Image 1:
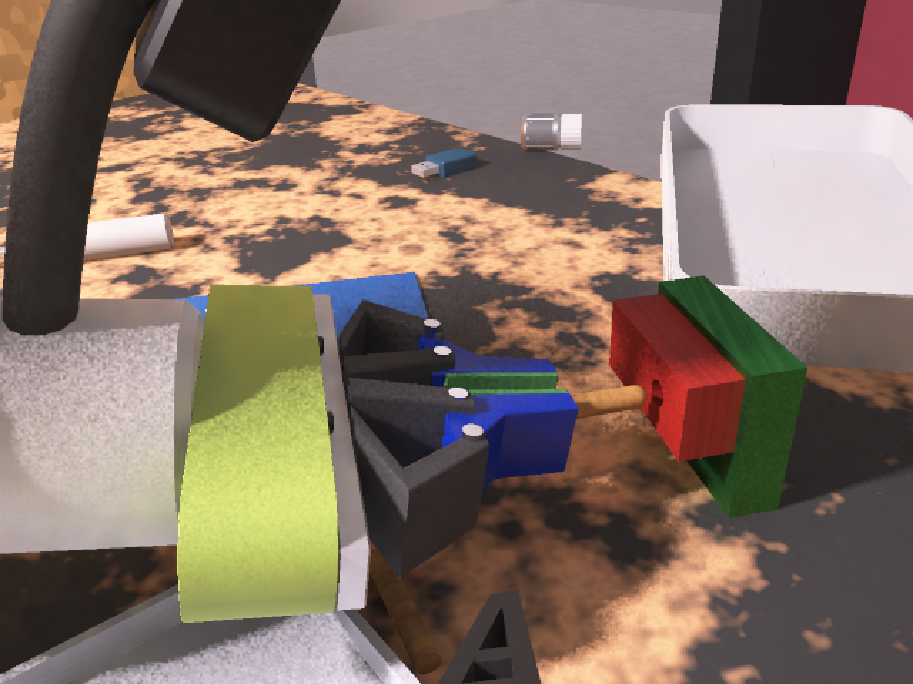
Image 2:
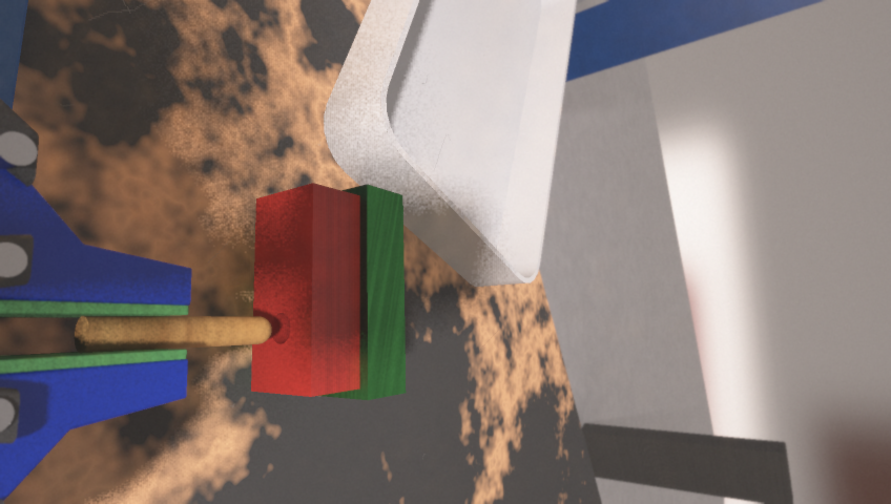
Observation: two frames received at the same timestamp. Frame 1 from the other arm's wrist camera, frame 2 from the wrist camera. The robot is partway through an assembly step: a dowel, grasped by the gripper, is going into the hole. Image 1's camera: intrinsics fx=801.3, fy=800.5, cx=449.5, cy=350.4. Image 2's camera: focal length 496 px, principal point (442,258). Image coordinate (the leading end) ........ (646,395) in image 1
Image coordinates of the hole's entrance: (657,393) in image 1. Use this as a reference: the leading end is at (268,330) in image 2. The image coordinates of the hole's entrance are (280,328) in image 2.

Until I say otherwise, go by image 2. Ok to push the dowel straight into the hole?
Yes. It's lined up and straight, so slide it straight in.
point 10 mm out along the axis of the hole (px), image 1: (621,399)
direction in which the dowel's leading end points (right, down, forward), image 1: [0.98, -0.14, 0.14]
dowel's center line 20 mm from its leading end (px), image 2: (181,332)
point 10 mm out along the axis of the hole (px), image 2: (242,329)
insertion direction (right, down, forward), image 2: [0.58, 0.10, 0.81]
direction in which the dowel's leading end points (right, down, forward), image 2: [0.58, 0.10, 0.81]
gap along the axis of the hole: 3 mm
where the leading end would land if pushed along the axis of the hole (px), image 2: (281,329)
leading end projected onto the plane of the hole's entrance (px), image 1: (658,393)
